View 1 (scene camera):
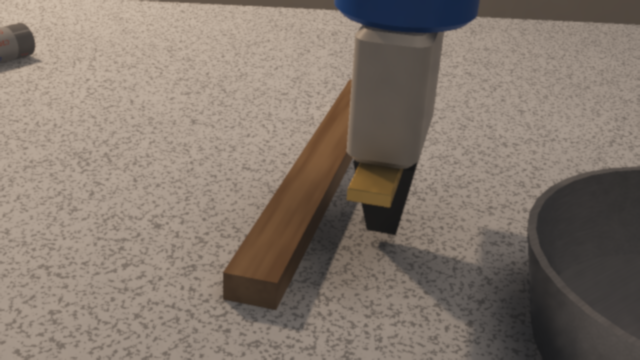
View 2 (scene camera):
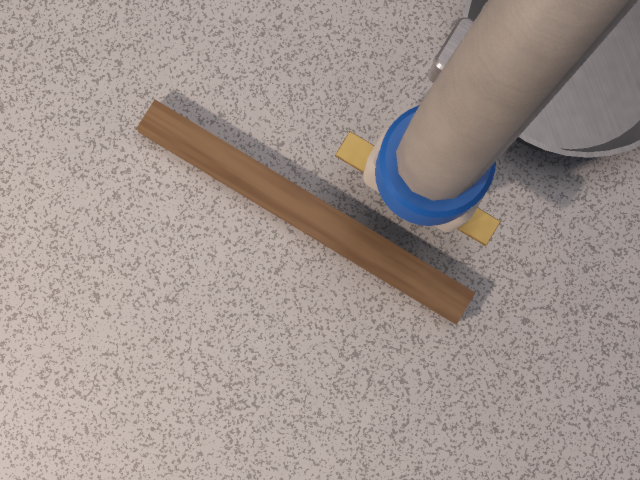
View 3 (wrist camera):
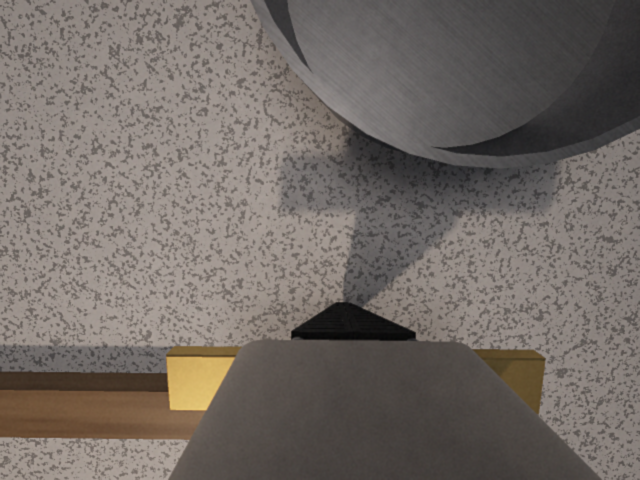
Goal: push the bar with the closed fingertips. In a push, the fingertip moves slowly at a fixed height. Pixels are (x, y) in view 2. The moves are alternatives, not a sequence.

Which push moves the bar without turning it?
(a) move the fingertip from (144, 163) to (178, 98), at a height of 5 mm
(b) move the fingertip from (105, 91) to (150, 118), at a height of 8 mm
(b)
